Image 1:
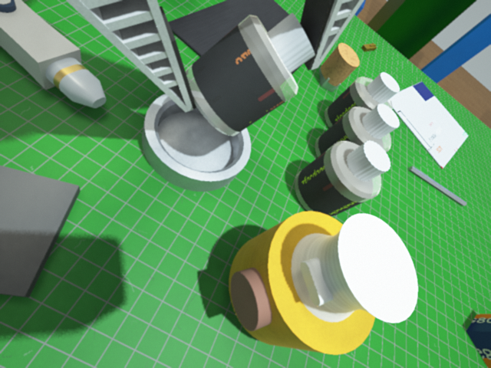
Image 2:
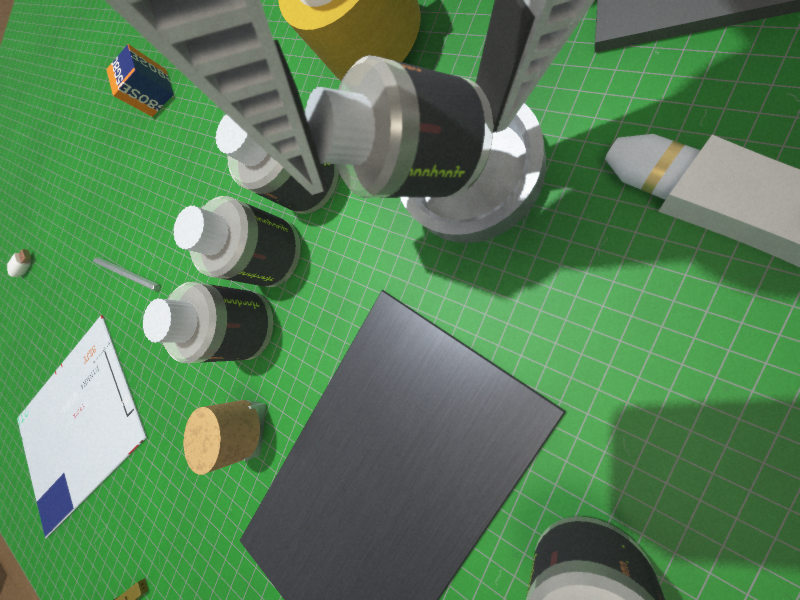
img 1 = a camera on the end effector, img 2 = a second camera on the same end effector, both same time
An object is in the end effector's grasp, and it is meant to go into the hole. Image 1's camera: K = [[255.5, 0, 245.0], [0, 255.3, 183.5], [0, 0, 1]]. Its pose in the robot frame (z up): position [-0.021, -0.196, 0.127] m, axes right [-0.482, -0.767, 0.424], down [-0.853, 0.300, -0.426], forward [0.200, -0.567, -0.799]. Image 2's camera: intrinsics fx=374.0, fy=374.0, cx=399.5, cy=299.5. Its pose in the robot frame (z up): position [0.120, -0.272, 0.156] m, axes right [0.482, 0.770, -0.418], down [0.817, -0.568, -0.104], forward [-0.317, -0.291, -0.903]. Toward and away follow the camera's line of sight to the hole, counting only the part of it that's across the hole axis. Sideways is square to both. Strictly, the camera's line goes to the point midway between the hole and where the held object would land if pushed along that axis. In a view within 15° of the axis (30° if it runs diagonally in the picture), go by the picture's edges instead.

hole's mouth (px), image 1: (202, 132)
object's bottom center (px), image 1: (210, 104)
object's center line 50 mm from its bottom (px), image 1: (303, 34)
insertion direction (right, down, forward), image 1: [-0.42, 0.43, 0.80]
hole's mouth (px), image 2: (464, 161)
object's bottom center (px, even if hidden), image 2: (454, 141)
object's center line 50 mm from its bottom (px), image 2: (318, 126)
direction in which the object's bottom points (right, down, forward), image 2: [0.81, -0.16, 0.57]
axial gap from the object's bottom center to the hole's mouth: 19.2 mm
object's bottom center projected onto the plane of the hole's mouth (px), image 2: (468, 165)
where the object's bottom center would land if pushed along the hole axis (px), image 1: (199, 128)
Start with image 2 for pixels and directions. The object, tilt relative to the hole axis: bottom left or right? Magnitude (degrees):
right, 33°
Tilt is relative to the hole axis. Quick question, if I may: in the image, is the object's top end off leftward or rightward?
It is off 33° leftward.
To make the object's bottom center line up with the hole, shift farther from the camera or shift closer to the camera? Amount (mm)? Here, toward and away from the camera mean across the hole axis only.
farther, 2.6 mm
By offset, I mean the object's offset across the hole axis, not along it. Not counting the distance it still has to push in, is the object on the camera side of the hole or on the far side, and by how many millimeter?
On the camera side, 2.6 mm.
